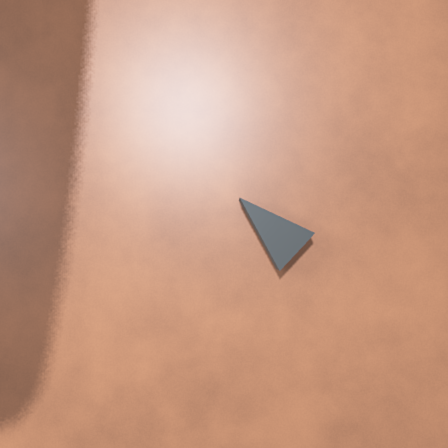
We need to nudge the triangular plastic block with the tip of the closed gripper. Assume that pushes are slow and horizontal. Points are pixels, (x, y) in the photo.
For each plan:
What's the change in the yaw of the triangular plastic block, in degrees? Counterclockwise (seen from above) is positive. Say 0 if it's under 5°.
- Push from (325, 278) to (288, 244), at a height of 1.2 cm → 0
